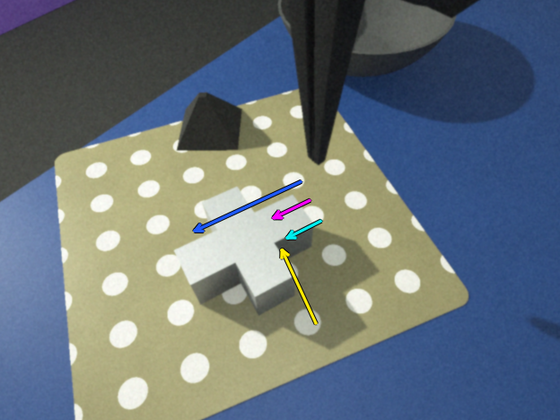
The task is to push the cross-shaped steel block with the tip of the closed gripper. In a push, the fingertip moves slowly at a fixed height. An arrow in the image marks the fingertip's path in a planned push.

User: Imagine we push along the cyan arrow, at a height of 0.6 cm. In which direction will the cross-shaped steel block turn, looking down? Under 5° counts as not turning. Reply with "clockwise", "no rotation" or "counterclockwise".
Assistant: no rotation
